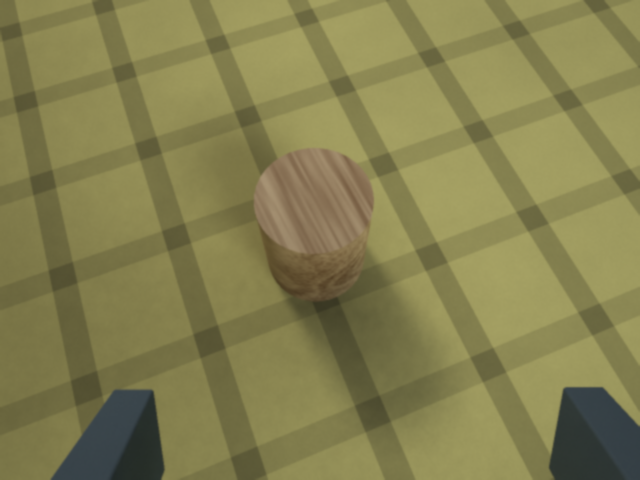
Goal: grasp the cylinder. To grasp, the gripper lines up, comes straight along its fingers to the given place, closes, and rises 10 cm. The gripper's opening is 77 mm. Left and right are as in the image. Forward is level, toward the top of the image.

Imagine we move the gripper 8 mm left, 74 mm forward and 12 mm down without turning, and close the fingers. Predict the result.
It's held firmly, and lifts cleanly.

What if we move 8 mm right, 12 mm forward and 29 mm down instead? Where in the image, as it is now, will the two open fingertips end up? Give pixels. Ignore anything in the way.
(229, 391) and (535, 390)
